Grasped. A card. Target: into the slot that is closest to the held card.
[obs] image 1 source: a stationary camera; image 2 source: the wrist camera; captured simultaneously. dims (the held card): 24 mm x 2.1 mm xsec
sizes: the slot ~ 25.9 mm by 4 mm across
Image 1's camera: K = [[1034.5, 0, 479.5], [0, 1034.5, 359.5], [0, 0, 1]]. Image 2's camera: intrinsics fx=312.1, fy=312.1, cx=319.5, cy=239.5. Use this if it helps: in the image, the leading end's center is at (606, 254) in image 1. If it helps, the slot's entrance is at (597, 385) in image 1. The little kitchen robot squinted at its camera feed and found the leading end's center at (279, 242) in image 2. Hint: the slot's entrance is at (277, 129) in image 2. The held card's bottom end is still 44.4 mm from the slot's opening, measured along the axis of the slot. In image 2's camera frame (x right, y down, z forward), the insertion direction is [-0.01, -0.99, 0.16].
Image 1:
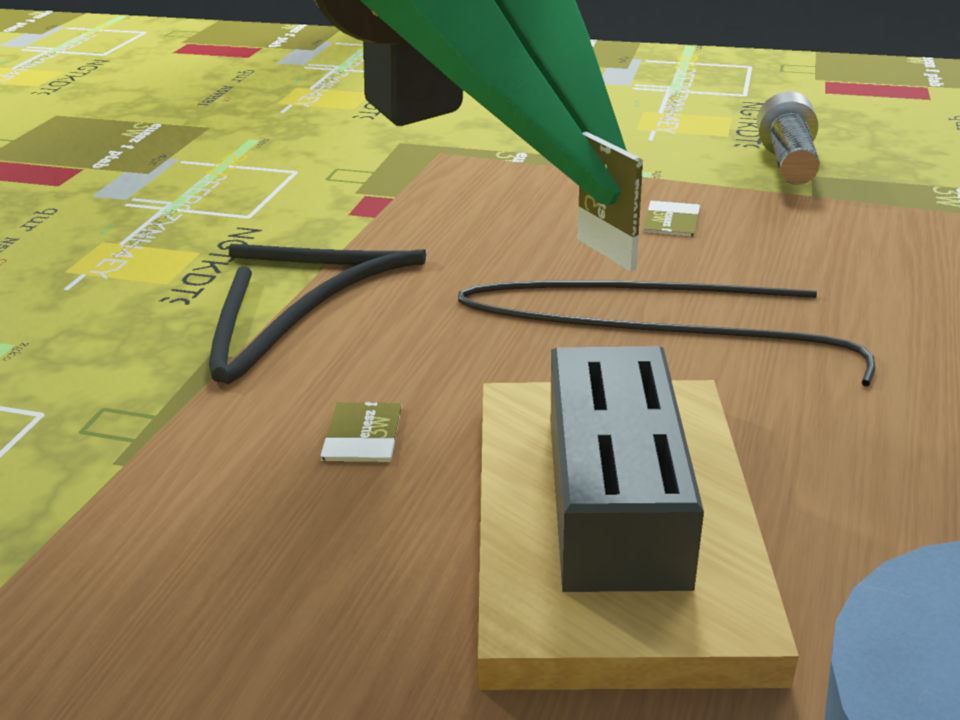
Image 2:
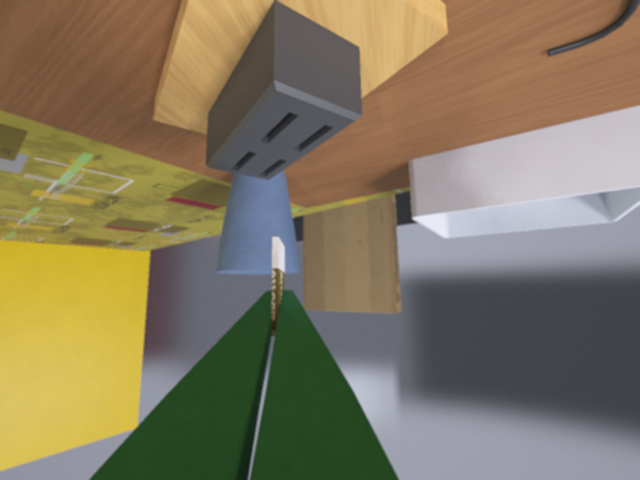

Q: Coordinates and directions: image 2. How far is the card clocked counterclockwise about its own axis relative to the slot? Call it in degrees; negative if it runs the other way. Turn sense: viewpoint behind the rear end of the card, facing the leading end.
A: 32.8
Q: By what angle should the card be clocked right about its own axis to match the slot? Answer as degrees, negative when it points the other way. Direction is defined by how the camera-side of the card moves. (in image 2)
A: 32.8
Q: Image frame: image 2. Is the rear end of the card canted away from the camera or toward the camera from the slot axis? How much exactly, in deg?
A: toward, 0.2°
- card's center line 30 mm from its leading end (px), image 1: (610, 153)
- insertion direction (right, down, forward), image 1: [0.03, 0.83, 0.55]
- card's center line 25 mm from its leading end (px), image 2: (278, 311)
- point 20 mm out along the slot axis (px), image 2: (277, 178)
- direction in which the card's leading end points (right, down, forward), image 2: [-0.02, -0.99, 0.16]
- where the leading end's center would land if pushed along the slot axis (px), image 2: (279, 129)
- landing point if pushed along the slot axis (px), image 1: (600, 385)
